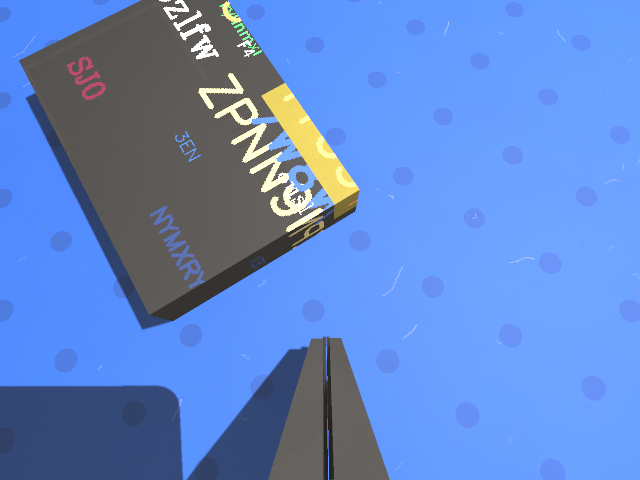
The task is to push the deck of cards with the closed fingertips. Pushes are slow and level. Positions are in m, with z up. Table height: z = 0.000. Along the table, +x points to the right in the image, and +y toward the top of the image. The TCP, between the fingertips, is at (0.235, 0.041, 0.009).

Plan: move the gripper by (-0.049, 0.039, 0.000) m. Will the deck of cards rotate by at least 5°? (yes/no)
yes

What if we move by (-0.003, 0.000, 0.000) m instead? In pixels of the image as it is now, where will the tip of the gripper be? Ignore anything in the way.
(317, 364)
